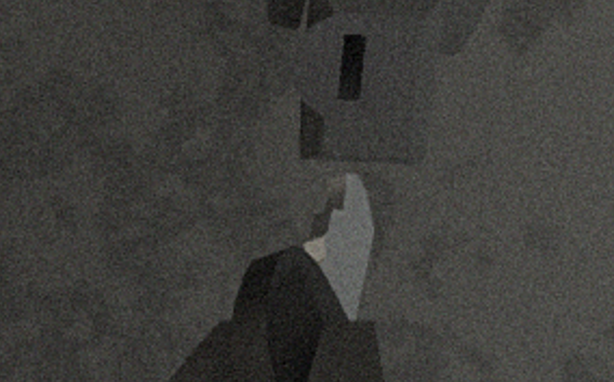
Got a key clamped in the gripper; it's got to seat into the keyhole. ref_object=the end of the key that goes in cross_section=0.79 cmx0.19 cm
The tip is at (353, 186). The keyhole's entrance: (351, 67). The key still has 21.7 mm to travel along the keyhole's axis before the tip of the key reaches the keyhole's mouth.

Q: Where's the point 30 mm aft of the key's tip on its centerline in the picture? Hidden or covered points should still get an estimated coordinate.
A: (303, 378)
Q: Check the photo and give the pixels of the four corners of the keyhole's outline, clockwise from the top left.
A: (344, 33), (366, 35), (359, 100), (337, 99)
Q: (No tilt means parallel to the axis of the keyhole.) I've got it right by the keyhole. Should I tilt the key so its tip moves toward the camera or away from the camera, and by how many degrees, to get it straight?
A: Tip toward the camera, 4°
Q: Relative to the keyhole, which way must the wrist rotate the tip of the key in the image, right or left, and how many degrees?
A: Left, 8 degrees
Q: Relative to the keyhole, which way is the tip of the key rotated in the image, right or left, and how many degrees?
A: Right, 8 degrees
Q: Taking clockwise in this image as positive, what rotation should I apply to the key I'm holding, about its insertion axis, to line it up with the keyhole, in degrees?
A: +30°
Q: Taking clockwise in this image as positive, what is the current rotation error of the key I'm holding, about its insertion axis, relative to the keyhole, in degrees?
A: -30°
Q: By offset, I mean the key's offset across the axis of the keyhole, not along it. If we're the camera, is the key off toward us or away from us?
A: away from us
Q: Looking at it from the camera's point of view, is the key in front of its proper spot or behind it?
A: behind
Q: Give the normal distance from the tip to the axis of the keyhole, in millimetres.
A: 1.4 mm
